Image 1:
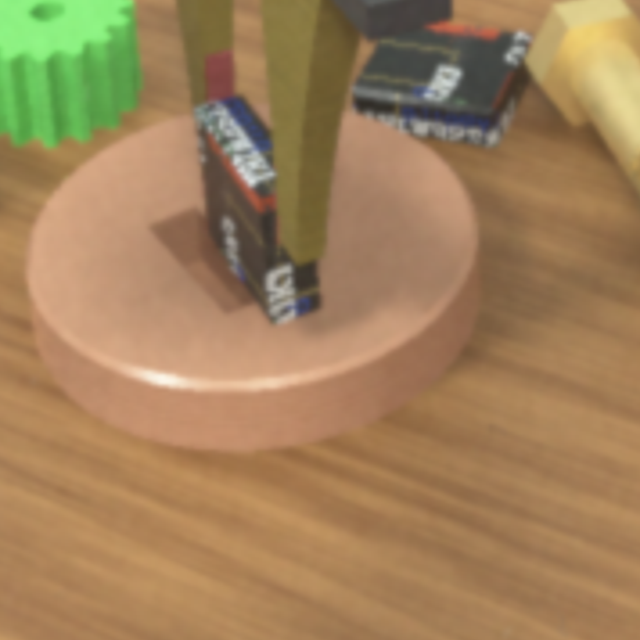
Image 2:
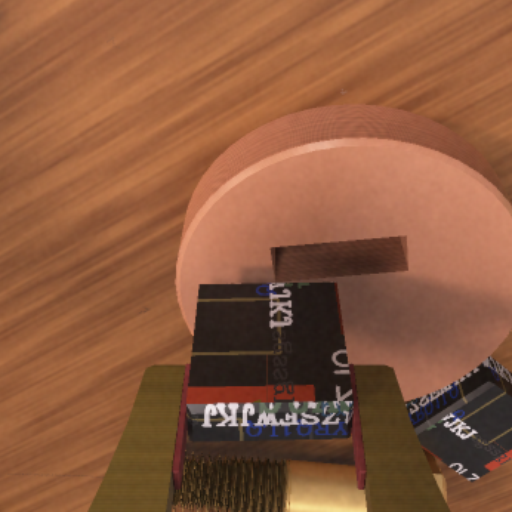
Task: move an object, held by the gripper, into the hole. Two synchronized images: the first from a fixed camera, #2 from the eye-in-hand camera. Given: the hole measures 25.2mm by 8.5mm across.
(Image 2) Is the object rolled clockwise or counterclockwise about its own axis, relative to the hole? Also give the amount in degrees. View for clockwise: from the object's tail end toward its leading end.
clockwise, 7°

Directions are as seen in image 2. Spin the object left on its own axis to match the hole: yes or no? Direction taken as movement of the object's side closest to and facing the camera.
yes

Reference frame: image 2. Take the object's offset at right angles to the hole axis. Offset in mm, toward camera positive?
-3 mm

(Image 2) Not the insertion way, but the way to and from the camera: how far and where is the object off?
3 mm too far from the camera

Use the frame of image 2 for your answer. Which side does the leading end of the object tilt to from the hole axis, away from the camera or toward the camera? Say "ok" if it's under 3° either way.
ok

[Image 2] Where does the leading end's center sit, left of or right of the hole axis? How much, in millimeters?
left, 13 mm

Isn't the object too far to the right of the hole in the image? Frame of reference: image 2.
No
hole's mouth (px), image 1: (210, 259)
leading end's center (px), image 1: (264, 274)
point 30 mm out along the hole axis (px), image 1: (193, 90)
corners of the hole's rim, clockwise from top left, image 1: (146, 226), (195, 206), (277, 293), (226, 315)
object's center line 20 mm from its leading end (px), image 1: (252, 158)
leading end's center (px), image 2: (268, 295)
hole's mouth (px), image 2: (339, 259)
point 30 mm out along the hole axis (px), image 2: (359, 423)
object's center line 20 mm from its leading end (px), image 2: (269, 405)
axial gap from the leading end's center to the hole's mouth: 5 mm
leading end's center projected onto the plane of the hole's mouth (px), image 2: (268, 273)
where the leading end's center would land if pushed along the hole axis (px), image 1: (267, 303)

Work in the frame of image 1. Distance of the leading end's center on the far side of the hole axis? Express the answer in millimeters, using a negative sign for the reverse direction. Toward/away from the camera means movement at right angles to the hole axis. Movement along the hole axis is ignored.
-11
